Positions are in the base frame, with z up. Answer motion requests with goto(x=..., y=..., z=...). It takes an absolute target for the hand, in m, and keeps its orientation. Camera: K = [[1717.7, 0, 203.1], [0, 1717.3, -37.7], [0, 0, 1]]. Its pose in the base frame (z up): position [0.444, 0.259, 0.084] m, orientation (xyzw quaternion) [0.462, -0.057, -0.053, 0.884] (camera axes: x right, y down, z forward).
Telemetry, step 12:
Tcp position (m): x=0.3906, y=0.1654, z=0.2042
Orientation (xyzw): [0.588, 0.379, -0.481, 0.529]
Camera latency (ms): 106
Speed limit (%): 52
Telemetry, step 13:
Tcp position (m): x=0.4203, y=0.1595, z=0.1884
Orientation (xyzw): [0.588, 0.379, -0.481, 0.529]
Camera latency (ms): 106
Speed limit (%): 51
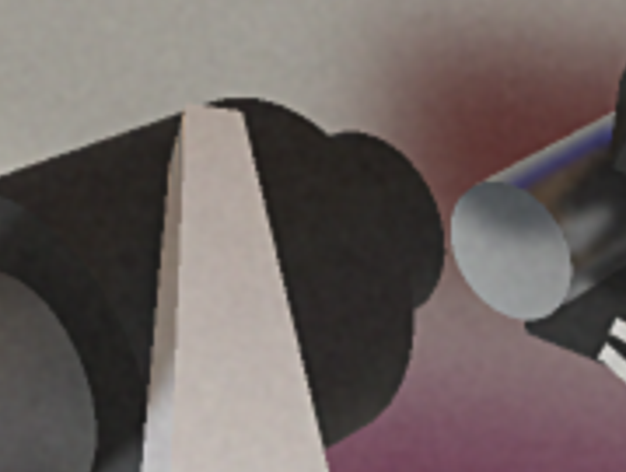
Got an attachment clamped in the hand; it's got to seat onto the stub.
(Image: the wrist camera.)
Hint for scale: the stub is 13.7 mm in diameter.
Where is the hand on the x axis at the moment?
0.4203
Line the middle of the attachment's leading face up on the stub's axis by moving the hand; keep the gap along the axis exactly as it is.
goto(x=0.4274, y=0.1654, z=0.1903)
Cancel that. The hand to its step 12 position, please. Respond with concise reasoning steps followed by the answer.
Now at x=0.4203, y=0.1595, z=0.1884
Move by x=-0.0297, y=0.0059, z=0.0158
x: 0.4203 - 0.0297 = 0.3906
y: 0.1595 + 0.0059 = 0.1654
z: 0.1884 + 0.0158 = 0.2042
=> goto(x=0.3906, y=0.1654, z=0.2042)
